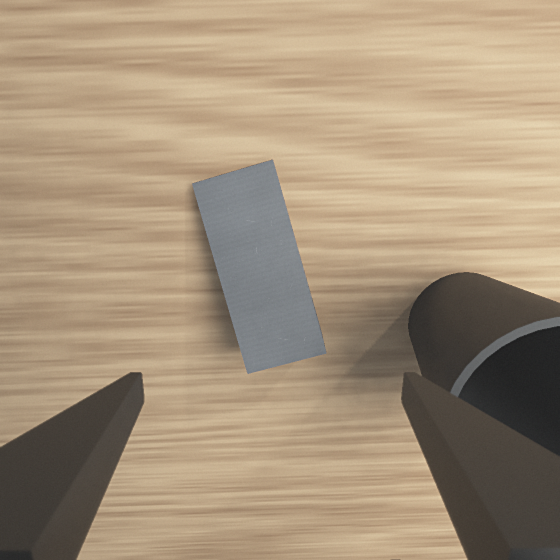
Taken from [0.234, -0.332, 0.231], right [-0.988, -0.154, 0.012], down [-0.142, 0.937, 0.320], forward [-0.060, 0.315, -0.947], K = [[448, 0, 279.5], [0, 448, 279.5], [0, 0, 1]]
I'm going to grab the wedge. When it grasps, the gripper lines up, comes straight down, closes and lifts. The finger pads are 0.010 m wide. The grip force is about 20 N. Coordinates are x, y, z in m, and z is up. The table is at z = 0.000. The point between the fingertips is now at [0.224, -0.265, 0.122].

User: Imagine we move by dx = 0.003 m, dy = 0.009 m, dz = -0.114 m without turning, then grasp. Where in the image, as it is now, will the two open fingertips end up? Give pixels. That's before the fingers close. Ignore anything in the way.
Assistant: [197, 280] and [334, 281]

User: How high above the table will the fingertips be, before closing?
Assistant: 0.008 m

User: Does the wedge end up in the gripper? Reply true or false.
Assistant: true

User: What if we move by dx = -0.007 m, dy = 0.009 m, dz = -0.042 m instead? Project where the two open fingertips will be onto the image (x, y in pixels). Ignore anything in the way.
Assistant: [191, 347] and [383, 347]

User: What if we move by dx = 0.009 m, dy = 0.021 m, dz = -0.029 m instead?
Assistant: [138, 389] and [341, 389]

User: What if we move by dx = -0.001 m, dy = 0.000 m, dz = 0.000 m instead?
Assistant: [146, 386] and [405, 386]

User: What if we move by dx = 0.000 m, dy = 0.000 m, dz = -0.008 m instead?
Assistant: [150, 371] and [395, 371]

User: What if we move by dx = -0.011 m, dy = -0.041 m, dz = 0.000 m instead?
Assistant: [199, 249] and [485, 251]

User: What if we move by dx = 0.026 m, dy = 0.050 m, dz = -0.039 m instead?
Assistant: [96, 431] and [280, 431]

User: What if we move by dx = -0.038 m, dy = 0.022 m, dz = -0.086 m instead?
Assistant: [269, 339] and [418, 339]
